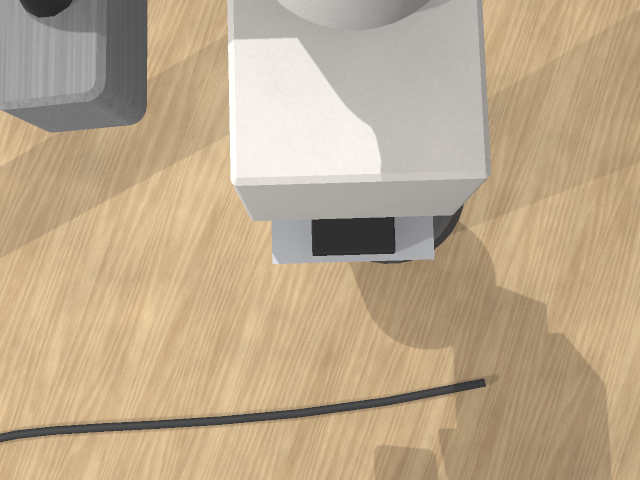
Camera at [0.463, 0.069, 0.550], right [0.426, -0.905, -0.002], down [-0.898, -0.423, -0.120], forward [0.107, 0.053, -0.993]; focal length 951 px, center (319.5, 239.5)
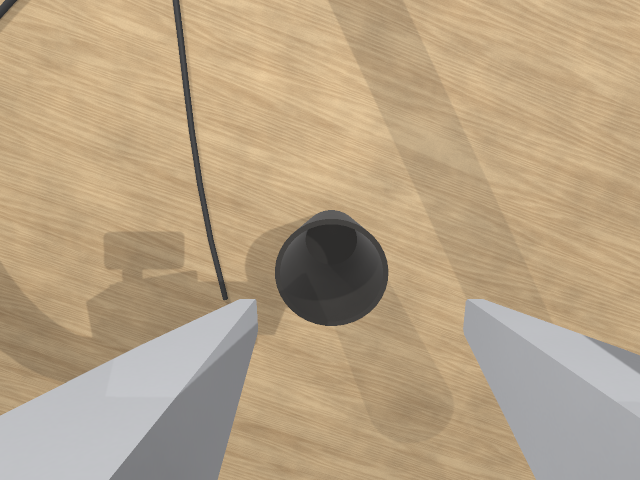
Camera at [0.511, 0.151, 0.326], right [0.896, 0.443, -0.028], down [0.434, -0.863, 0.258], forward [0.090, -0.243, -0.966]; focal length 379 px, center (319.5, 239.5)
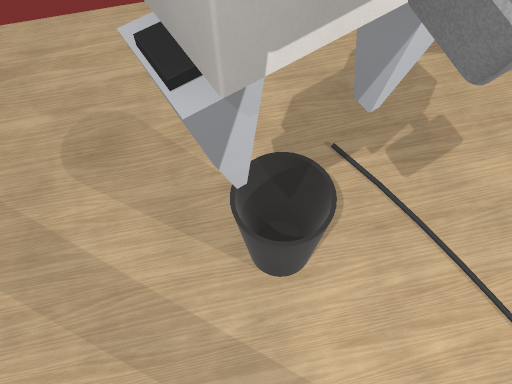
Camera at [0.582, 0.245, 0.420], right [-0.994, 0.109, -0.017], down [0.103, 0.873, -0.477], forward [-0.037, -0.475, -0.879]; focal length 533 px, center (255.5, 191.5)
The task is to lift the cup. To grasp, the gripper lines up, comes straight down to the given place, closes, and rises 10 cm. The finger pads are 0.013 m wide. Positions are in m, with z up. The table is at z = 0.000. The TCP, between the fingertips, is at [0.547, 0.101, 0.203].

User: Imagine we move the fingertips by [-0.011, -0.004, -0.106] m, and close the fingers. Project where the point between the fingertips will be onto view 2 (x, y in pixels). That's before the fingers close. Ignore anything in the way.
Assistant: [329, 236]

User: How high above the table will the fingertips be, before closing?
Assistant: 0.098 m

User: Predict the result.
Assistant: The fingers miss it, and close on air.

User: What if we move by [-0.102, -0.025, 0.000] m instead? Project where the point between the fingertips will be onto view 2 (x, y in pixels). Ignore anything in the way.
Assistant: [65, 251]

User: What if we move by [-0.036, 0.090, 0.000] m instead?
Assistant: [396, 8]

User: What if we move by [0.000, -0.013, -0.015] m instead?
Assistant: [341, 325]

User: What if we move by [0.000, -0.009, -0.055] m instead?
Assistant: [343, 280]

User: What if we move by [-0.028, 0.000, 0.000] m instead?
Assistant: [288, 282]

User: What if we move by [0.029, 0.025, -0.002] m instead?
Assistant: [467, 288]

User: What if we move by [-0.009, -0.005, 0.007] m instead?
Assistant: [331, 326]

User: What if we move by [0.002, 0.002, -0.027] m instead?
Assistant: [361, 284]
